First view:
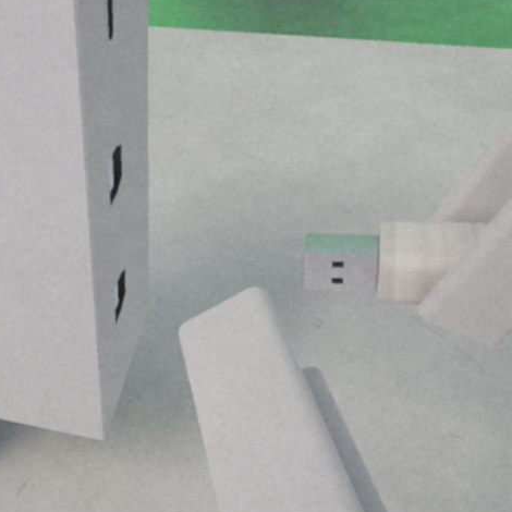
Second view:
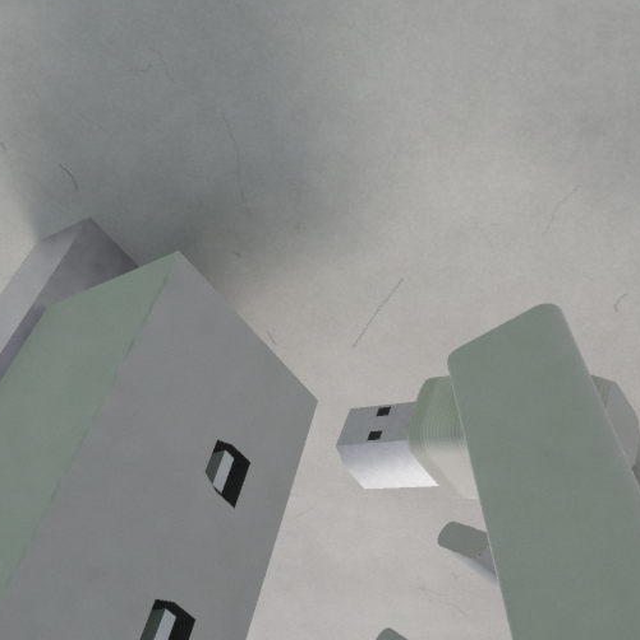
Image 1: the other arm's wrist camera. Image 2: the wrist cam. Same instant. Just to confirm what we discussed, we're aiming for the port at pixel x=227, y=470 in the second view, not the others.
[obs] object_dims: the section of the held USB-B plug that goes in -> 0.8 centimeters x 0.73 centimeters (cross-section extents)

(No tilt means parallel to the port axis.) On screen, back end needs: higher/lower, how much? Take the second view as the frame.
Higher, 7°
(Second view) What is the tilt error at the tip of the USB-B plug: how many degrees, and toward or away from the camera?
4° away from the camera
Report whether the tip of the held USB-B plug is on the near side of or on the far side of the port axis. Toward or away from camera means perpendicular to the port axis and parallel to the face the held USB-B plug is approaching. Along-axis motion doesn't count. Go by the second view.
near side
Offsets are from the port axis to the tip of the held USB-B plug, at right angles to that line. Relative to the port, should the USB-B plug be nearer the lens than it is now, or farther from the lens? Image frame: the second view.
Farther
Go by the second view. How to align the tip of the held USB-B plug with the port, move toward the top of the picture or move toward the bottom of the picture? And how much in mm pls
up, 1 mm
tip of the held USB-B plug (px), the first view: (303, 258)
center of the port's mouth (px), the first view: (120, 293)
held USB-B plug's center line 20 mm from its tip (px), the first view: (430, 263)
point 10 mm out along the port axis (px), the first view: (173, 301)
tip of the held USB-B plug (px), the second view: (357, 444)
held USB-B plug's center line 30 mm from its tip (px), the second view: (587, 426)
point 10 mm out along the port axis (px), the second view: (277, 458)
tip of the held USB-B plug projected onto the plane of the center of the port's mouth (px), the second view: (177, 485)
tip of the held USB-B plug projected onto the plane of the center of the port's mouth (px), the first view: (129, 236)
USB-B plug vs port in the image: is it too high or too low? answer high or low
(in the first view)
high
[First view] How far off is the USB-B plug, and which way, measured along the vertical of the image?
11 mm toward the top
